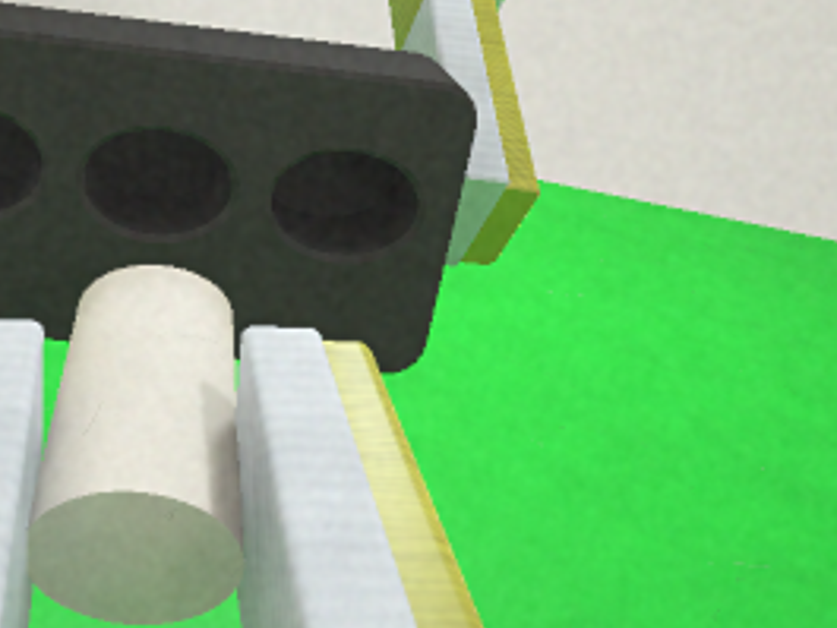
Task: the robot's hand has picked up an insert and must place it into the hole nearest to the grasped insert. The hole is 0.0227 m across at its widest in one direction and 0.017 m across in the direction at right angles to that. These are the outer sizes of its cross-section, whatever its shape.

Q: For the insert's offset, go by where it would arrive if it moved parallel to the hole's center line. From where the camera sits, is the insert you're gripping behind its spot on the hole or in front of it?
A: Behind
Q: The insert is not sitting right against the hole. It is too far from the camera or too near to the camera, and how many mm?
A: Too far from the camera, by 7 mm.
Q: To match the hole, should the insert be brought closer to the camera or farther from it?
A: Closer
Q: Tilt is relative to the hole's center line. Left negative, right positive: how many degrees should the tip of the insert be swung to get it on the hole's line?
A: -4°
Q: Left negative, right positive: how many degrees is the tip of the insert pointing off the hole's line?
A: 4°
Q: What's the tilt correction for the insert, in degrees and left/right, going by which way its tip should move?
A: 4° left
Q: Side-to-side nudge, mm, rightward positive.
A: 1 mm
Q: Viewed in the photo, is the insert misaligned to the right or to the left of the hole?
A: Left
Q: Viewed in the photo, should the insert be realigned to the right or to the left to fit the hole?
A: Right
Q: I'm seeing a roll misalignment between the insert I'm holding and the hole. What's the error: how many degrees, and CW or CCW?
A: 5° CCW
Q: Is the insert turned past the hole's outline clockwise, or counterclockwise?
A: counterclockwise
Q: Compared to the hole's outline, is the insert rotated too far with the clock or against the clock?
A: against
